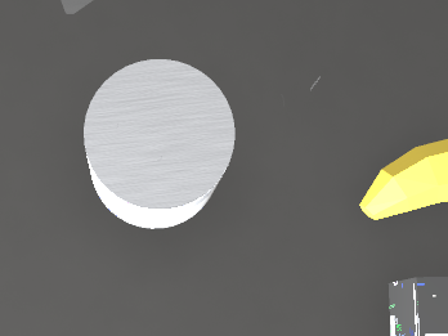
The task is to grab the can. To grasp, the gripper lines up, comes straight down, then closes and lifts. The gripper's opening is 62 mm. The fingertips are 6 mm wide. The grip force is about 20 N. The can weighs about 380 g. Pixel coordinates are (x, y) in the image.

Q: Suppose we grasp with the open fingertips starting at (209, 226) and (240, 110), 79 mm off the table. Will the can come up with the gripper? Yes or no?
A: No
